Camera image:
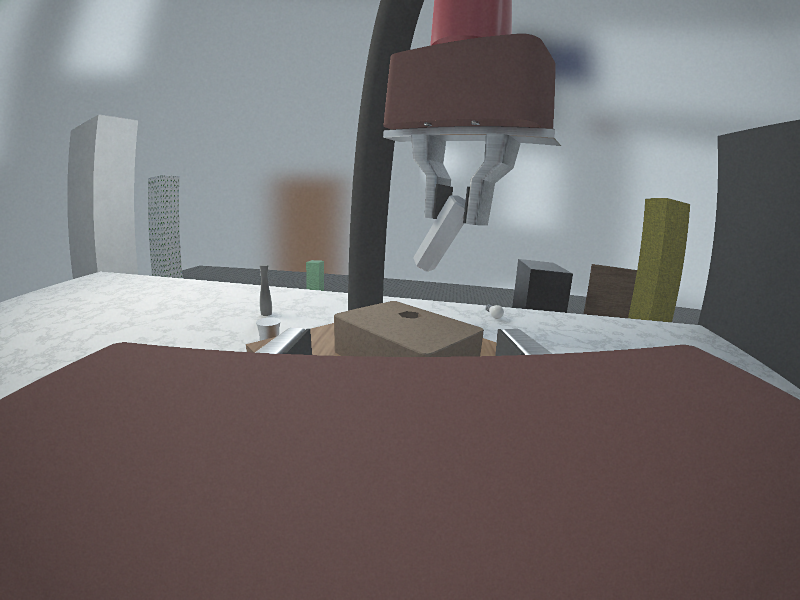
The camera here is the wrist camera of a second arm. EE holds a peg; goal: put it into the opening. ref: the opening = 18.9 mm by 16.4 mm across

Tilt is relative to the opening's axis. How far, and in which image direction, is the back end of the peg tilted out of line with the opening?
24° to the right
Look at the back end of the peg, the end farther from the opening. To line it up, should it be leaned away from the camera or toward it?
Away
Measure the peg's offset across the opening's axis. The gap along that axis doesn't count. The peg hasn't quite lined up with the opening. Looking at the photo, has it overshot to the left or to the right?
It has overshot to the right.
